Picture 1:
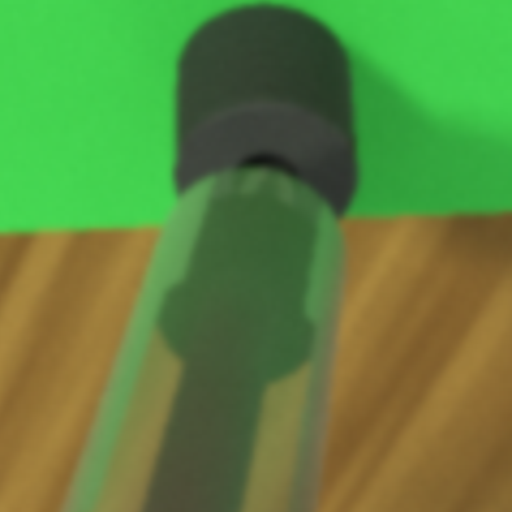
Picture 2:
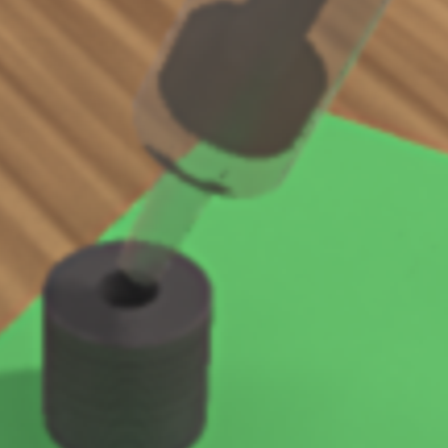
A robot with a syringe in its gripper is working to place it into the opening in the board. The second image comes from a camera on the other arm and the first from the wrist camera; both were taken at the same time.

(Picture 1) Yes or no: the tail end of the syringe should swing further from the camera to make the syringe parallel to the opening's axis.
Yes

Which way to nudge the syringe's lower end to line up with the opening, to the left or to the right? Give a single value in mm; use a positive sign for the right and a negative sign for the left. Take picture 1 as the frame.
-0.2

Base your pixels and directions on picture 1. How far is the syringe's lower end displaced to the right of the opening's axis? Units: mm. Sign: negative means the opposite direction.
0.2

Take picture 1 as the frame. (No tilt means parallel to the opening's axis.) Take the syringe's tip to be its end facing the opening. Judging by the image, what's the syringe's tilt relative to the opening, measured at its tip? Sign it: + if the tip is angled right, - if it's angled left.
4.6°

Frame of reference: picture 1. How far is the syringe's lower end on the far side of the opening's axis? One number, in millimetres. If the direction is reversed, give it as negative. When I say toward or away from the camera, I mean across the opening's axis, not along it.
-1.4

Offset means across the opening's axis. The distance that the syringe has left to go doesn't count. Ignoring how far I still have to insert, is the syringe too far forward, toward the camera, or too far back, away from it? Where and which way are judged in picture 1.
It's too far forward.
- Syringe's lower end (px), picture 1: (268, 192)
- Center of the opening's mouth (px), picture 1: (265, 180)
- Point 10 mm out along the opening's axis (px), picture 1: (267, 251)
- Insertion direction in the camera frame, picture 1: [0.02, -0.52, 0.85]
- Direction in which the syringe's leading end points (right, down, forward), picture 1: [0.12, -0.19, 0.98]
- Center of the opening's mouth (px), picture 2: (128, 288)
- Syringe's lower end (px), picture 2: (139, 266)
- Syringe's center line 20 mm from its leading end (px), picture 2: (219, 121)
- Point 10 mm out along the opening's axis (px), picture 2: (130, 206)
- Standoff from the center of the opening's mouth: 3.5 mm
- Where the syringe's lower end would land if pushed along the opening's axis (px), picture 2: (139, 294)
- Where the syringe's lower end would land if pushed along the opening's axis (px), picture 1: (267, 168)

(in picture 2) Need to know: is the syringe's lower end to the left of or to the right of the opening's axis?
Right

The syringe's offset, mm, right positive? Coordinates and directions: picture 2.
1.1 mm
